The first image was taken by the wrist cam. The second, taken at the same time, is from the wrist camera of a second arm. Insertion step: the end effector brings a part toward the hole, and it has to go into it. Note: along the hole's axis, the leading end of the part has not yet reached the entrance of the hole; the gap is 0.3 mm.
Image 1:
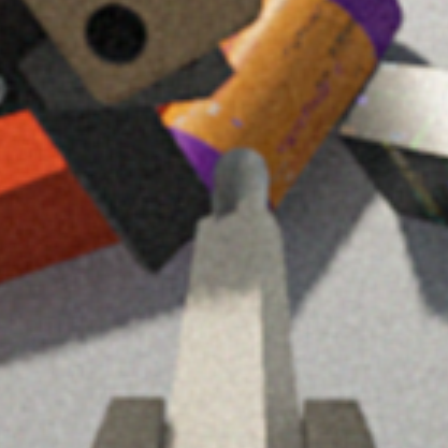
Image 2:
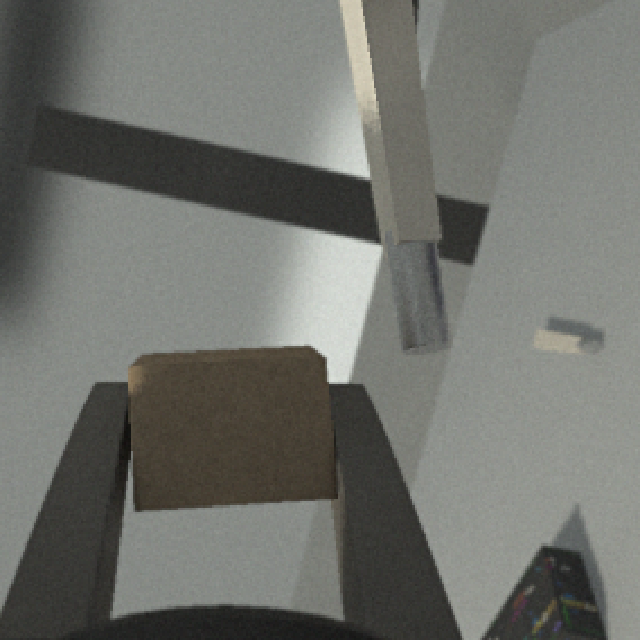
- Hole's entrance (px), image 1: (116, 34)
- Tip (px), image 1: (240, 170)
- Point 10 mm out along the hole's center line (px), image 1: (107, 65)
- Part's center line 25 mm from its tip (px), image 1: (238, 257)
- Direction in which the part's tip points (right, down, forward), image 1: [0.03, -0.58, 0.81]
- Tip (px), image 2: (426, 349)
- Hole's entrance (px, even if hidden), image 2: (255, 356)
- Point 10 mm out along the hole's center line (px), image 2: (250, 290)
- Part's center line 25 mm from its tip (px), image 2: (404, 199)
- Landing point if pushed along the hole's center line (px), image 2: (427, 351)
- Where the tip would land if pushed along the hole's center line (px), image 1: (240, 169)
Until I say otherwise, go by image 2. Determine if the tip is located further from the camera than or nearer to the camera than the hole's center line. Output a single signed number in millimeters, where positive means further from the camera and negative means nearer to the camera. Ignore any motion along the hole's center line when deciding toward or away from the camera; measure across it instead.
10
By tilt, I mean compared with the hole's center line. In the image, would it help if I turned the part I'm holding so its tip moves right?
No
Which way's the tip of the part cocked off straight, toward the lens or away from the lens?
Toward
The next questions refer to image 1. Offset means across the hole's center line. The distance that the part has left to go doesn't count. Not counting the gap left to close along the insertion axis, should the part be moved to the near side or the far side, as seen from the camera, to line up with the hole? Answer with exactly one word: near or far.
near
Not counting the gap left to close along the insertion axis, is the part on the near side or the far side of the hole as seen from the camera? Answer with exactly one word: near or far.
far
